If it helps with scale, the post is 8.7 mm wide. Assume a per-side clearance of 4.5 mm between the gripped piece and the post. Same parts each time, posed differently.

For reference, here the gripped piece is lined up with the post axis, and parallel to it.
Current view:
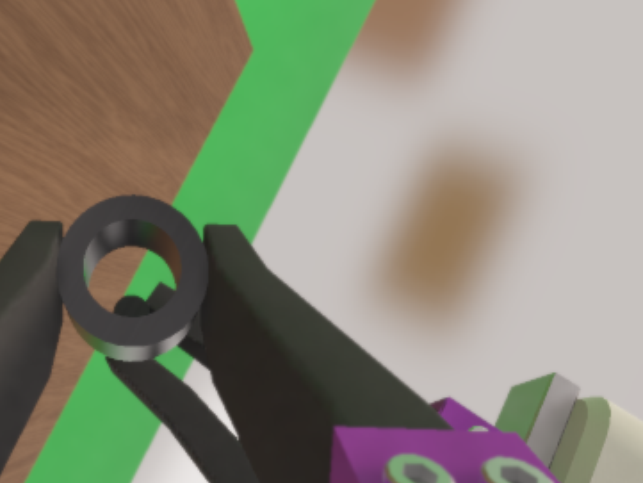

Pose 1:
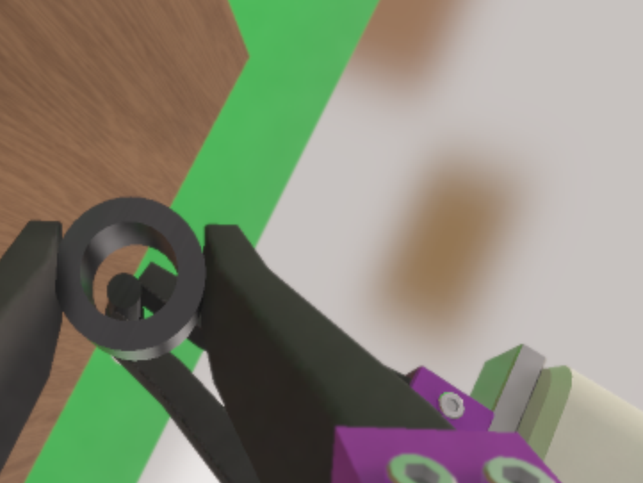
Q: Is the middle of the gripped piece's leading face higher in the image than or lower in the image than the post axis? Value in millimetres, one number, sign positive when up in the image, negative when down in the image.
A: -7
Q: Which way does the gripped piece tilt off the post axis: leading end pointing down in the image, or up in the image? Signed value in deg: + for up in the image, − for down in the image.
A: 4

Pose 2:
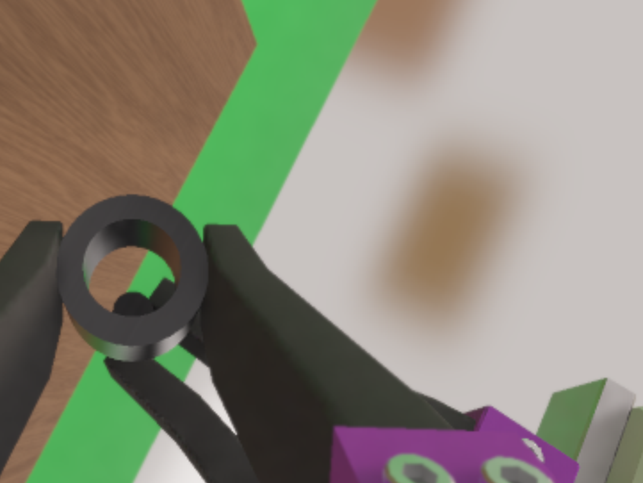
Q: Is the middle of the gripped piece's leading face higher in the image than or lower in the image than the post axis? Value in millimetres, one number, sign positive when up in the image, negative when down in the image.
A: 3
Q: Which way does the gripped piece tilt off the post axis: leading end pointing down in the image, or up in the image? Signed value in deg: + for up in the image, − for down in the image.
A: 0

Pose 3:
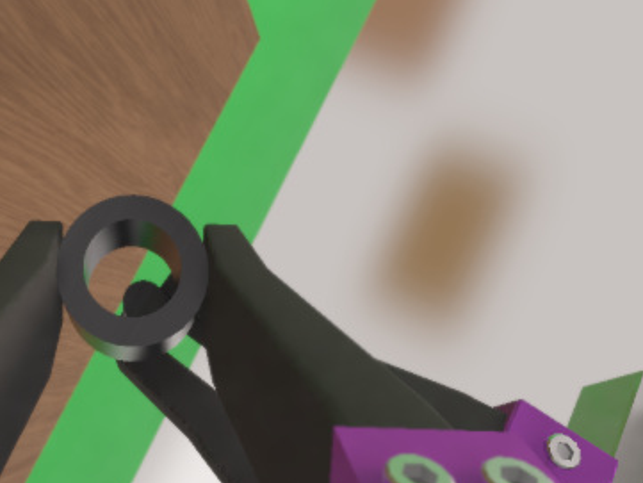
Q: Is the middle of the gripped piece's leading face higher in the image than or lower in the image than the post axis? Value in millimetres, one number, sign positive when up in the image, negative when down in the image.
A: 2
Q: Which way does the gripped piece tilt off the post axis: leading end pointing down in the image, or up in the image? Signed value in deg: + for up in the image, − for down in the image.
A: 0
